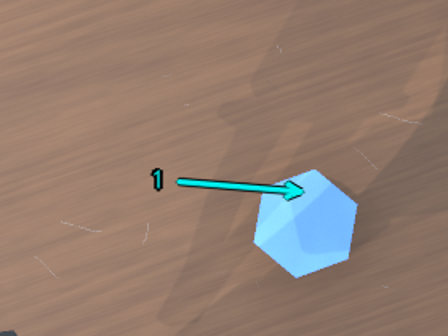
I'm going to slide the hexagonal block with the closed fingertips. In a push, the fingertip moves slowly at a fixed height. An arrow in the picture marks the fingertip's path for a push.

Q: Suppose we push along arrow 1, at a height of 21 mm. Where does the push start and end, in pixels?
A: From [179, 181] to [300, 191]

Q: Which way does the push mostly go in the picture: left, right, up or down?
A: right

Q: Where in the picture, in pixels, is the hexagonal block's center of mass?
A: [304, 223]

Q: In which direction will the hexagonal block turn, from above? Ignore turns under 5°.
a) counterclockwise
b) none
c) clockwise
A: c
